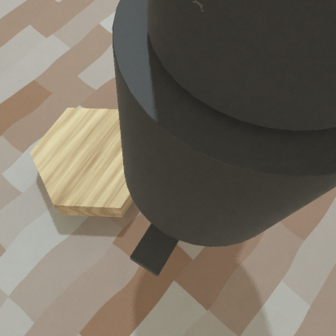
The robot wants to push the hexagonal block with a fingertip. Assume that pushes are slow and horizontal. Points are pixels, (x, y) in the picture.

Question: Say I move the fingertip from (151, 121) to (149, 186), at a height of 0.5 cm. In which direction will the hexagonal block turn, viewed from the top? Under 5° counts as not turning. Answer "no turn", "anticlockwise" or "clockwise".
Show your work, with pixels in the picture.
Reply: In the picture, it goes mostly down.
The center of mass is at (94, 161).
The push's line passes right of the center of mass.
Pushing down, right of the center of mass, turns it clockwise.
Answer: clockwise
